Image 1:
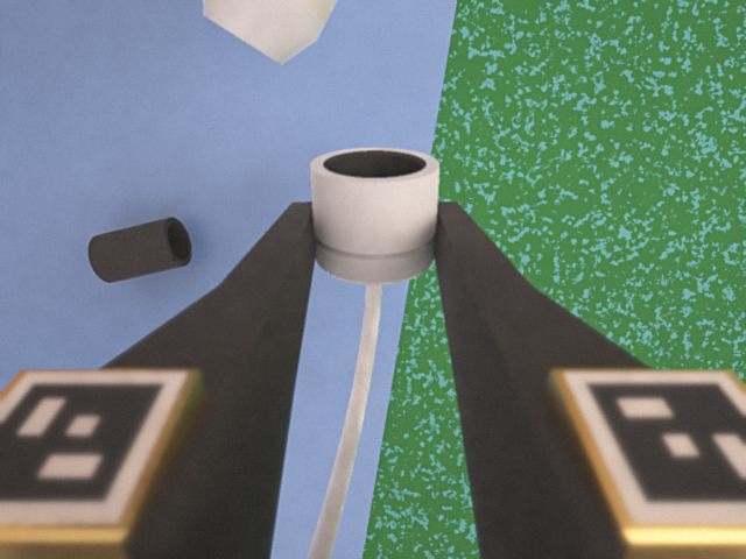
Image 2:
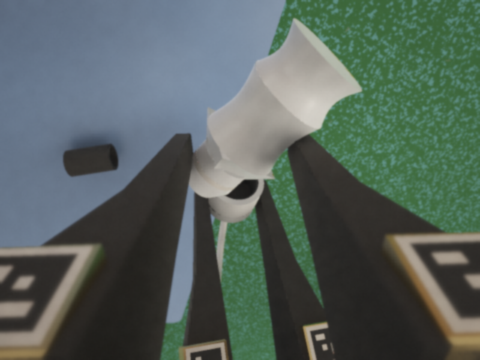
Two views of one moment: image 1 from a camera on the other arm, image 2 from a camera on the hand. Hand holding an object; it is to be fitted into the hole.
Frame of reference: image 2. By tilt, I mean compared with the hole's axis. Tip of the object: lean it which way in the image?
Right
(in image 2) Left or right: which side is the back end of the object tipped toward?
Right
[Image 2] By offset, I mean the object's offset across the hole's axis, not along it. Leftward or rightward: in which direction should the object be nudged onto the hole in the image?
Rightward
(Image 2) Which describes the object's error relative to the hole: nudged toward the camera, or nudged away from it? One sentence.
It's nudged toward the camera.
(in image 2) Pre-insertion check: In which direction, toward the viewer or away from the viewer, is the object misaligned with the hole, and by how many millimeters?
Toward the viewer, 22 mm
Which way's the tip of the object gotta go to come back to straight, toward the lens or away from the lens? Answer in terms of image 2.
Away
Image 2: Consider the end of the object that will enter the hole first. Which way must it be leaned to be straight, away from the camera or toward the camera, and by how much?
Away from the camera, 22°
